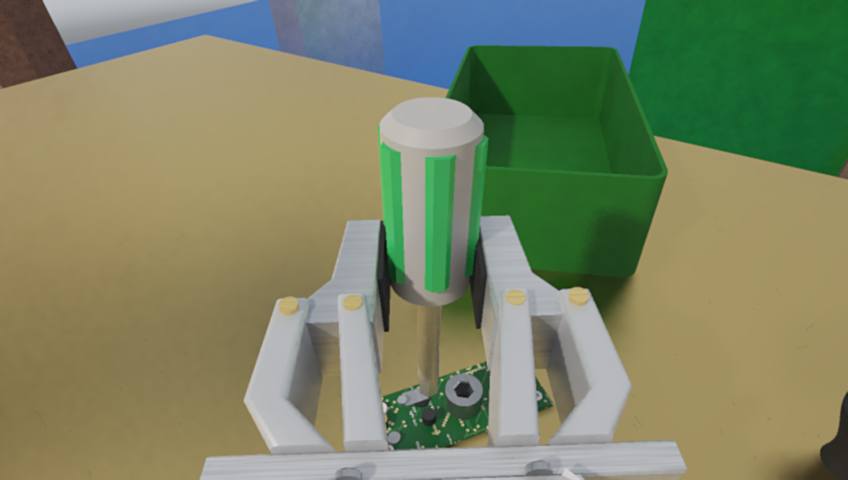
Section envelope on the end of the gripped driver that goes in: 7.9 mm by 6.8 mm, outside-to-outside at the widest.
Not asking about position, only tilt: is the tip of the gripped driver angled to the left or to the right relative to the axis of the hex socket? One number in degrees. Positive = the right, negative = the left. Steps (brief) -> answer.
Tip at [428, 389]
50 mm back along its center line: [429, 300]
If it were straight, that would be at [422, 300]
The difference has a component of 7.1 px to the right
At about 3.07 px/mm, that's 7.1 / 3.07 = 2.3 mm
Its top leans asin(2.3 / 50) = 3° that way, so its tip points to the left
Answer: -3
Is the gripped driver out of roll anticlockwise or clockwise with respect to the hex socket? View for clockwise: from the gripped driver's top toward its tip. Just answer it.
Clockwise
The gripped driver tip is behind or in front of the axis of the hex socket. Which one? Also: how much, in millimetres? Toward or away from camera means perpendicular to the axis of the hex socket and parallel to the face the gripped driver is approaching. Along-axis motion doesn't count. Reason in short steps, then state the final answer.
Tip at [428, 389], hex socket at [463, 389]
Gap along the axis ≈ 10.5 mm
Pushed straight in, it lands at [429, 404]
Its miss has a component of 14.6 px toward the viewer
Scale that way ≈ 2.16 px/mm
Offset = 14.6 / 2.16 = 6.8 mm
Answer: In front, 6.8 mm
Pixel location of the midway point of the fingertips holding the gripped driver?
[429, 247]
